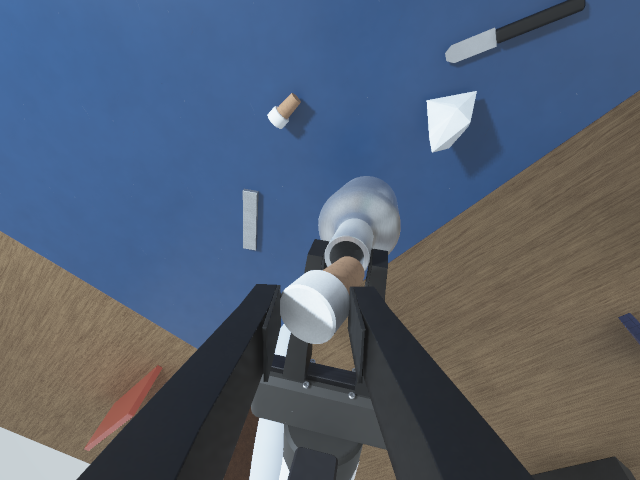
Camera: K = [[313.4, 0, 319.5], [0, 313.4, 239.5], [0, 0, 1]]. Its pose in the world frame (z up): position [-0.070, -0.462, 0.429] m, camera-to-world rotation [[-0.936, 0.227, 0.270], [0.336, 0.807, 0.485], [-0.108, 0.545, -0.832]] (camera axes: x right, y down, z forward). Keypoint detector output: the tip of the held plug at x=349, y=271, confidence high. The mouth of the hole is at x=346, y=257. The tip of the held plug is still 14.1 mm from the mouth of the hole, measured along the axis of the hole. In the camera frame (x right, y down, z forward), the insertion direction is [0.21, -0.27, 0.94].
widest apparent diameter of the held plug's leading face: 32 px
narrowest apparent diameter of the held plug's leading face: 26 px
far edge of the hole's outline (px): x=341, y=272
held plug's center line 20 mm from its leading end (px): x=332, y=288
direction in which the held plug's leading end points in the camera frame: [0.47, -0.31, 0.82]
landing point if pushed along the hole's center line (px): x=352, y=261
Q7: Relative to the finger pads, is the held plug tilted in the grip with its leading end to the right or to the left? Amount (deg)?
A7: 28° right
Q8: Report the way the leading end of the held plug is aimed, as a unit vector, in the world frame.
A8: [-0.29, 0.30, -0.91]
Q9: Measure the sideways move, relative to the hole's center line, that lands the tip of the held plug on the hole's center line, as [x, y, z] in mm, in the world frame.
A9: [2.6, -3.0, -0.9]
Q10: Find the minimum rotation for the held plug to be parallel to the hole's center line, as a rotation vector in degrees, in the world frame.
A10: [-1, -16, -5]
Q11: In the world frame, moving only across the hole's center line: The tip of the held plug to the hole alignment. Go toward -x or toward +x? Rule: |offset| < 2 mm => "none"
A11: +x
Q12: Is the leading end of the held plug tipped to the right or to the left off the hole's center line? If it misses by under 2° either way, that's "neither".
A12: right
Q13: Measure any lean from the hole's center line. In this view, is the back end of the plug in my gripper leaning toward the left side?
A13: Yes
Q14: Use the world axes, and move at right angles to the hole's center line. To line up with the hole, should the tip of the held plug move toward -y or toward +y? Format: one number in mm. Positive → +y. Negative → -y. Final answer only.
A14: -3.0
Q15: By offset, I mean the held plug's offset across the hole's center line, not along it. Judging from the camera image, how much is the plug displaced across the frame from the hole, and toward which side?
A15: 3.9 mm toward the right
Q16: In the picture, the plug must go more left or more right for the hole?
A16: More left
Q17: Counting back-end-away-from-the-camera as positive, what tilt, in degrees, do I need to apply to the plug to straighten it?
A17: -9 degrees
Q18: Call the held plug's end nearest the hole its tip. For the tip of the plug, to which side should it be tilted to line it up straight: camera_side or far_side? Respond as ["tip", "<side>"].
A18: ["tip", "far_side"]
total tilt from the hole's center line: 17°
